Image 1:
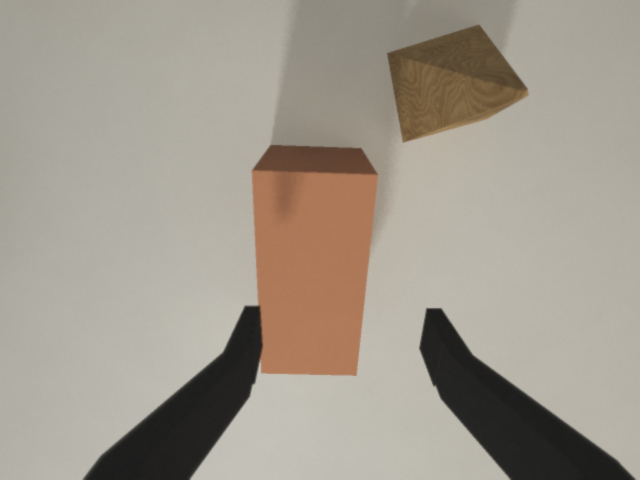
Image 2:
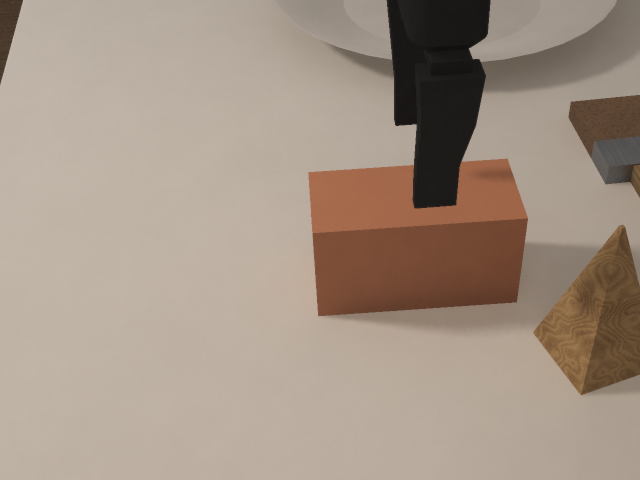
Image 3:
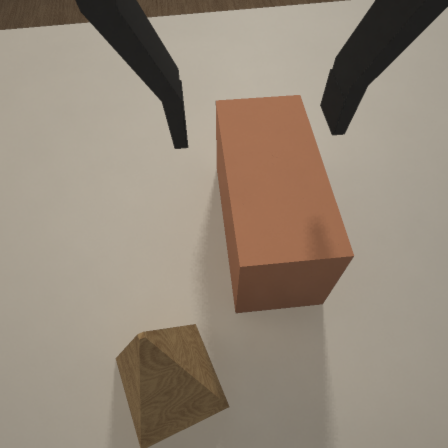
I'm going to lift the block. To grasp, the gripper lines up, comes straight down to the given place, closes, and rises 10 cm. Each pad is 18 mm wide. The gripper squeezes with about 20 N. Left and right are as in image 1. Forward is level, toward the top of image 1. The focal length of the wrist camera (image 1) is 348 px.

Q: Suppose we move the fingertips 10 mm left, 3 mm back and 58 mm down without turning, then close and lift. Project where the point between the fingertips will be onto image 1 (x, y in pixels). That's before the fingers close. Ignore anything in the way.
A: [315, 259]

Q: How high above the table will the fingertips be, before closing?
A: 28 mm

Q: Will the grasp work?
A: Yes.
